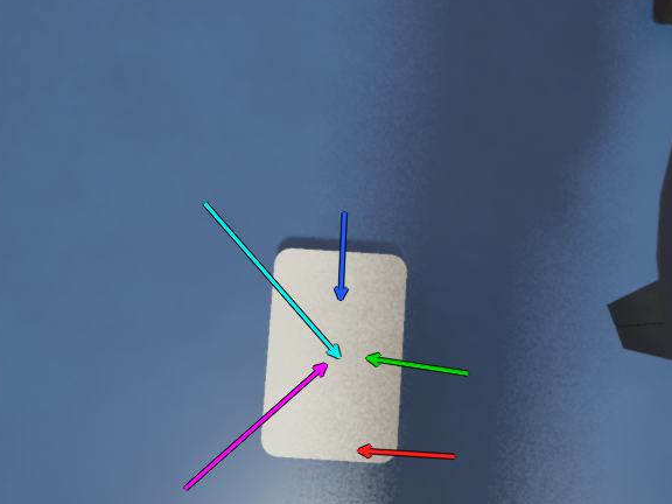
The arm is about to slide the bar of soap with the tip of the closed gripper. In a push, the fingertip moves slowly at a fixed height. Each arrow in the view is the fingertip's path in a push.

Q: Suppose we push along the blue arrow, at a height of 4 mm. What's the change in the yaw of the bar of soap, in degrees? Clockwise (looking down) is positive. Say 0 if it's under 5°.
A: 0
